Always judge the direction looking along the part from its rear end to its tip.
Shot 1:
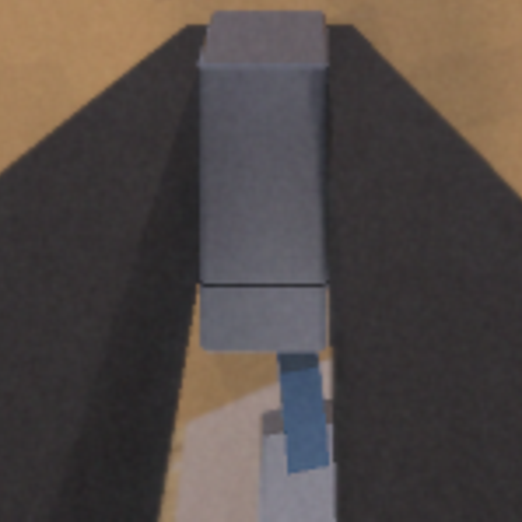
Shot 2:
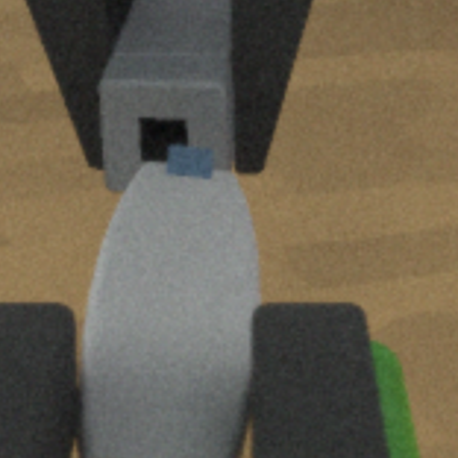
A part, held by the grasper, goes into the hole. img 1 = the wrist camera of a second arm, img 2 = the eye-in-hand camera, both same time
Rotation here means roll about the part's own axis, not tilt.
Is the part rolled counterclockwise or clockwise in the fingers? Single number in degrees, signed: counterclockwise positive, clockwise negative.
-7
